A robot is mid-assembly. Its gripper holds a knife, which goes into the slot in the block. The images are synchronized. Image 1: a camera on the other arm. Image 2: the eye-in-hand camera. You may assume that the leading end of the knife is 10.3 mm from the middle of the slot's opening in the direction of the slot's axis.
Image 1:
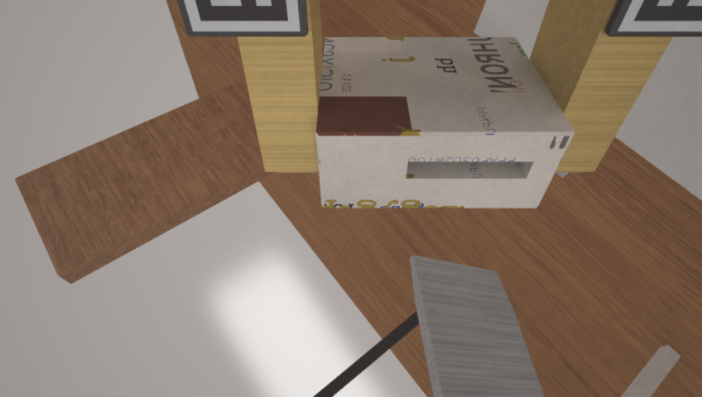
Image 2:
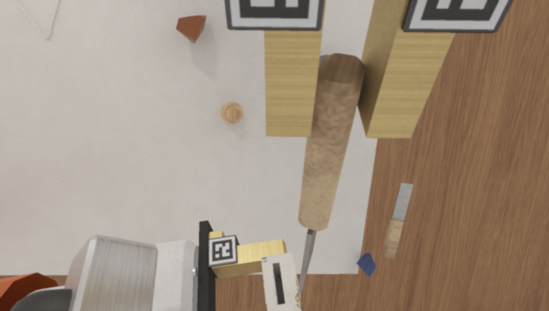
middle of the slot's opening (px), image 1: (468, 170)
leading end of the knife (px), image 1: (455, 264)
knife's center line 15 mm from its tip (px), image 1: (478, 348)
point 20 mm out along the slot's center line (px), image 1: (497, 267)
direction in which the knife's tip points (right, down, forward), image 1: [-0.08, -0.77, 0.63]
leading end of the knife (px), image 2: (304, 275)
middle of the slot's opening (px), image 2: (278, 282)
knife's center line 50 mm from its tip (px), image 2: (314, 220)
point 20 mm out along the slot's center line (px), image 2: (276, 269)
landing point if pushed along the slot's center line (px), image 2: (304, 282)
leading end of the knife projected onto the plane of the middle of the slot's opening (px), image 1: (445, 221)

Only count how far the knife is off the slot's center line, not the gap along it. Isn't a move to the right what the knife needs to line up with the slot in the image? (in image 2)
No

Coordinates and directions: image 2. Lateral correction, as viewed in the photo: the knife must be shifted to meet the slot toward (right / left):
Left

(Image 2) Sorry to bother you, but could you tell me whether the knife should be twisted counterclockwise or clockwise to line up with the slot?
Counterclockwise

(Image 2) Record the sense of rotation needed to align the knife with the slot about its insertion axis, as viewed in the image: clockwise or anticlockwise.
anticlockwise

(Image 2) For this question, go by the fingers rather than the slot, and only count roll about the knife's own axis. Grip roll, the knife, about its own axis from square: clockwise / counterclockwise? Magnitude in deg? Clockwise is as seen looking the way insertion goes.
clockwise, 18°

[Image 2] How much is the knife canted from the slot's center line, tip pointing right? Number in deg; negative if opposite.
-4

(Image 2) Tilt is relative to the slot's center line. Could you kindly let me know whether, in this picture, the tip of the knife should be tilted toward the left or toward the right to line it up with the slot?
The tip should be tilted toward the right.

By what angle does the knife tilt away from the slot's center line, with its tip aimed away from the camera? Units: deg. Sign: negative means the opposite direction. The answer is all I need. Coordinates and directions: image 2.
-5

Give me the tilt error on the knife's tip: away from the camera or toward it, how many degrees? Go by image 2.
Toward the camera, 5°

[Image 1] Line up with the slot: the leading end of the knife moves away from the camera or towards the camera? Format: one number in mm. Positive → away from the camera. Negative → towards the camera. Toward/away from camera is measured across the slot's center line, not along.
-12.2

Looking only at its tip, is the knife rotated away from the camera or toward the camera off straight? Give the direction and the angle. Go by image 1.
Toward the camera, 6°
